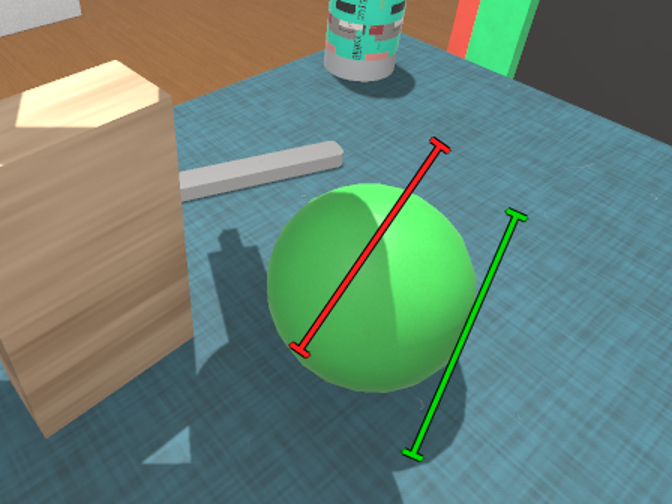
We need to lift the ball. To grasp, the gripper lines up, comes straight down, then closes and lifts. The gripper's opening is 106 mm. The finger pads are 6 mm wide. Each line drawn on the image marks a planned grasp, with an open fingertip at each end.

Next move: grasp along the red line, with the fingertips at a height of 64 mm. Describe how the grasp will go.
It slips out of the fingers as they lift.
